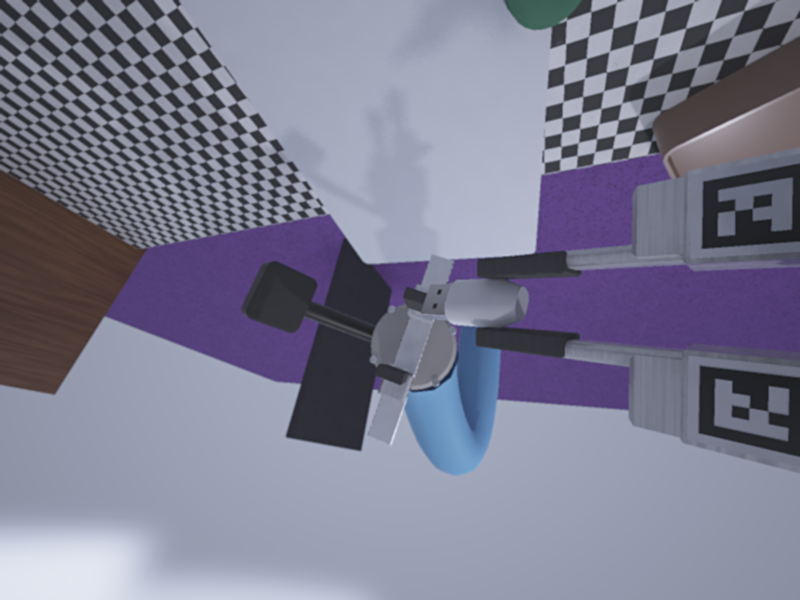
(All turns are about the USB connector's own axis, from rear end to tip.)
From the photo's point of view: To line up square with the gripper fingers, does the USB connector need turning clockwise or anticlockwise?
Anticlockwise
